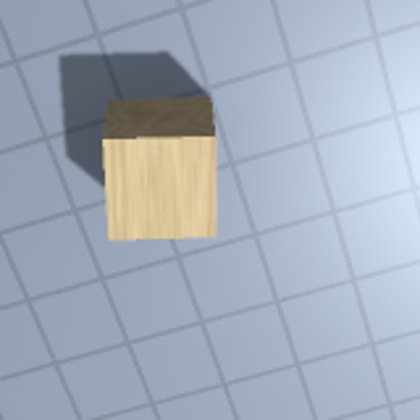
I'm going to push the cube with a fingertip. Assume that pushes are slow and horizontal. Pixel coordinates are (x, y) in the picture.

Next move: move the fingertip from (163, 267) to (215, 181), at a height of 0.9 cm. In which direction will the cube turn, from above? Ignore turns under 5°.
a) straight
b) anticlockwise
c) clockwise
b
